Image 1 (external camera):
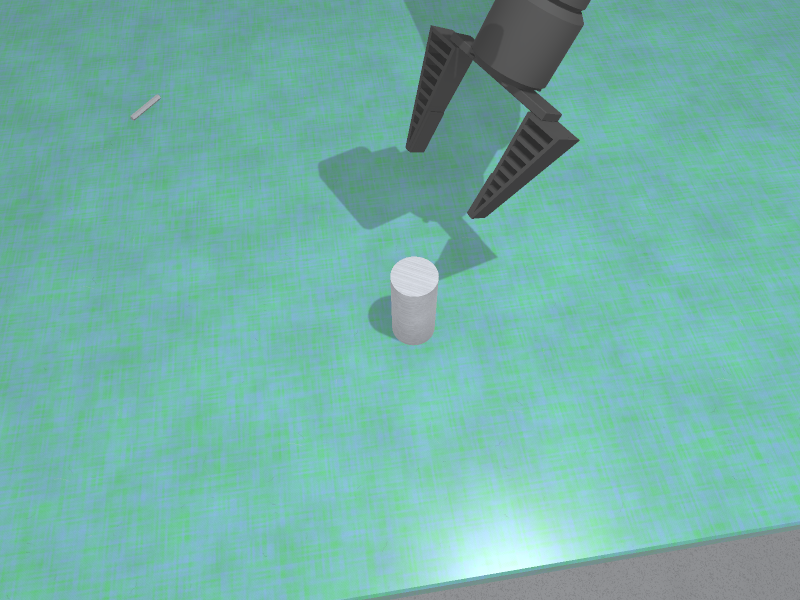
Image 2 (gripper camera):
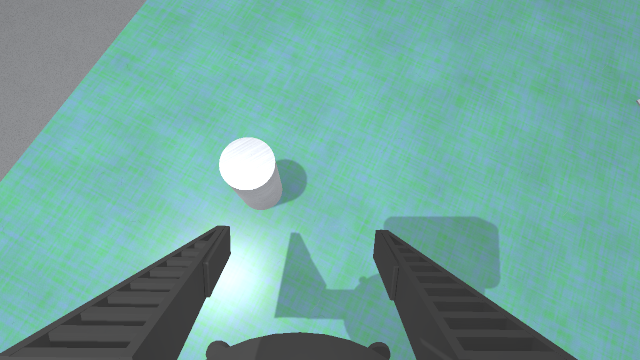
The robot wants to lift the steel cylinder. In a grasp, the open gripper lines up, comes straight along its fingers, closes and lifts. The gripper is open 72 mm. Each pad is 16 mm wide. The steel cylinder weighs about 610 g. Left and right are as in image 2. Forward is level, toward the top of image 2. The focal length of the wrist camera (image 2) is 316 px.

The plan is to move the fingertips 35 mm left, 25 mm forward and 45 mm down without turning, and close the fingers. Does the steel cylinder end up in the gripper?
No
